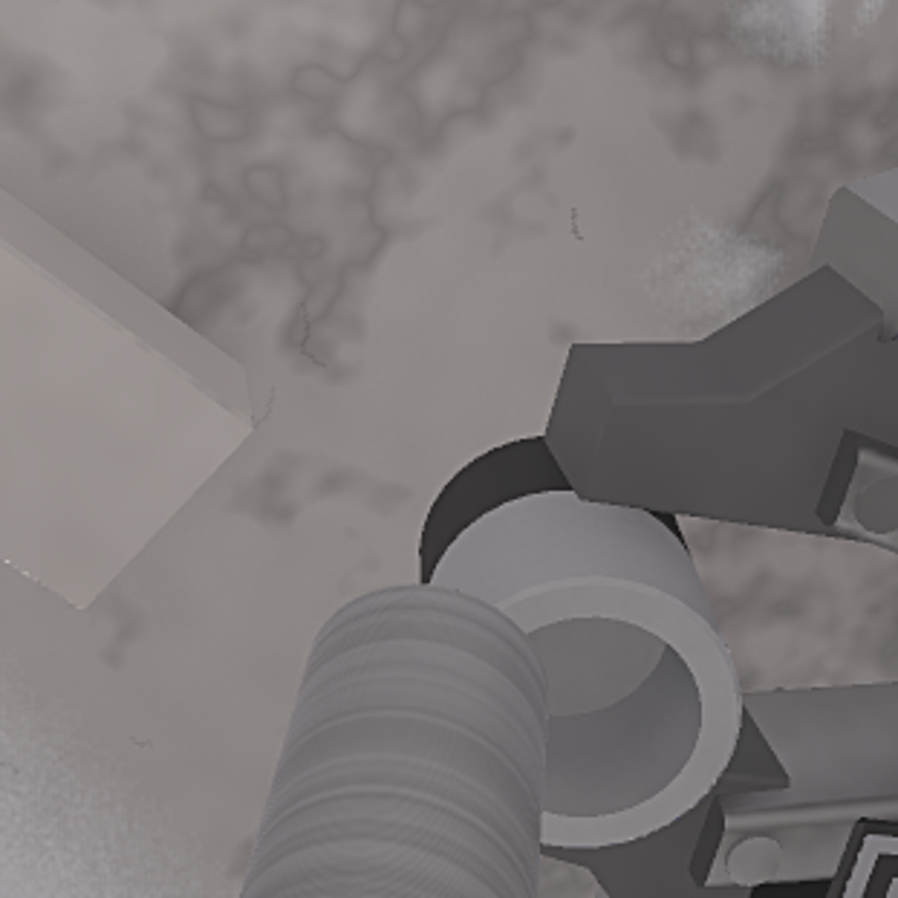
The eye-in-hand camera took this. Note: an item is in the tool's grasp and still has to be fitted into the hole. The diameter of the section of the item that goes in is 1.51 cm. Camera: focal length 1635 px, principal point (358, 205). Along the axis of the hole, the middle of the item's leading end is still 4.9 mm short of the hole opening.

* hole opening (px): (586, 719)
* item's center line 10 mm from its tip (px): (411, 776)
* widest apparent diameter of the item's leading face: 177 px
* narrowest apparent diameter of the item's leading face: 144 px
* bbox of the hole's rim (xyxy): [472, 617, 701, 816]
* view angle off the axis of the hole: 34.5°
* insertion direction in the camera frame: [0.00, -0.28, 0.96]
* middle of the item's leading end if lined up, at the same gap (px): (596, 763)
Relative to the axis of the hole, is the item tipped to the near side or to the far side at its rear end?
far side
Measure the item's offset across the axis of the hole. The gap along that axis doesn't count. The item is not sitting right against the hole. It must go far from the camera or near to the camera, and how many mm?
Far from the camera, by 8.5 mm.
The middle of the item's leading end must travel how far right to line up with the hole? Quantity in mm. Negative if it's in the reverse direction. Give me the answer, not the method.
9.5
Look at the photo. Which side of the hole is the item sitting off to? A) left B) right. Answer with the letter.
A
